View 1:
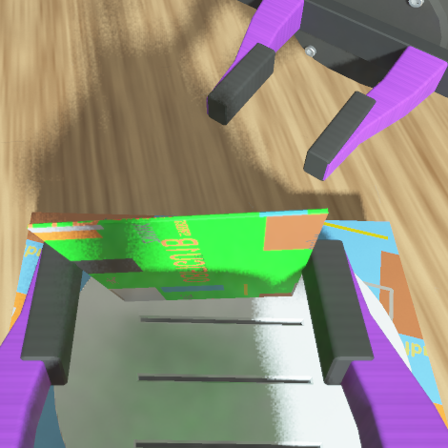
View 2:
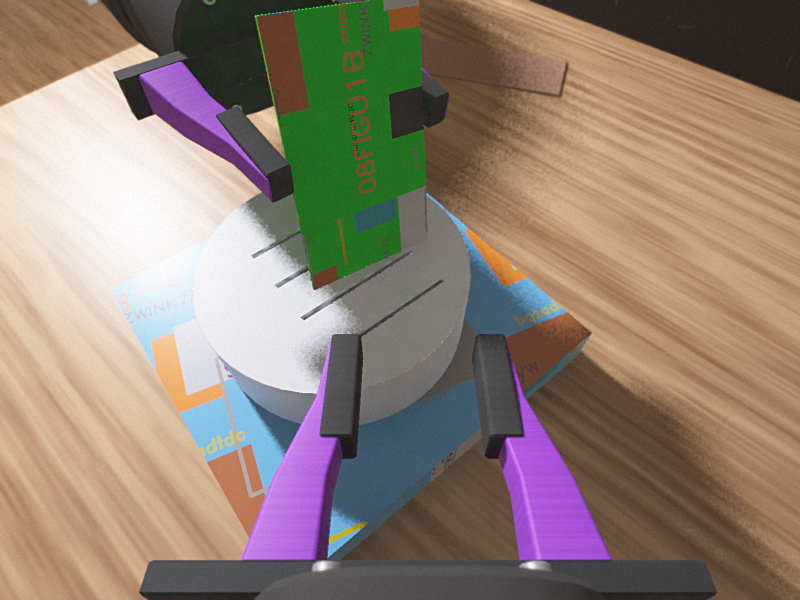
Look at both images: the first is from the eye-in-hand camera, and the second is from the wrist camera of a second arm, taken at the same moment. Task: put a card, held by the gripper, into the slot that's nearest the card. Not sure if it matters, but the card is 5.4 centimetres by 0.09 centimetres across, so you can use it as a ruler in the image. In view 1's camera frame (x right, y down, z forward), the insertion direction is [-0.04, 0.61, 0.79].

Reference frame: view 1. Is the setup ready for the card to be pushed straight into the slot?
Not yet. Tilt the card's back end 5° right and 20° away from the camera, pivoting on its tip. Shift the card 6.4 mm right and 1.2 mm towards the camera. Then guide it straight in.
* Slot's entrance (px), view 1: (221, 320)
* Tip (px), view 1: (207, 297)
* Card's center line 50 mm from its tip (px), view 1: (192, 263)
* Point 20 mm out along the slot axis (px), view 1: (229, 292)
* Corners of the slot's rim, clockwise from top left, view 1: (143, 317), (299, 320), (299, 324), (143, 321)
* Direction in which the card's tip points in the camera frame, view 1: [0.13, 0.33, 0.94]
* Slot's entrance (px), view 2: (360, 282)
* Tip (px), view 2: (374, 263)
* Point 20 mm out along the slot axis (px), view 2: (355, 251)
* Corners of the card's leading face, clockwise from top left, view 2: (316, 288), (423, 239), (425, 240), (317, 289)
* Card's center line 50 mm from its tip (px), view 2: (359, 132)
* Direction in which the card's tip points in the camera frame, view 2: [0.07, 0.81, 0.59]
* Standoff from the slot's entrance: 11.0 mm
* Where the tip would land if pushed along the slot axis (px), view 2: (375, 279)
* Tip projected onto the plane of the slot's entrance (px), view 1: (204, 312)
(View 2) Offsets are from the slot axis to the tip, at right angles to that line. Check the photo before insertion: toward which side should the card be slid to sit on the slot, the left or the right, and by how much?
The left, 6.5 mm
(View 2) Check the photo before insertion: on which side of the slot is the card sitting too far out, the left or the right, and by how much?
The right, 6.5 mm
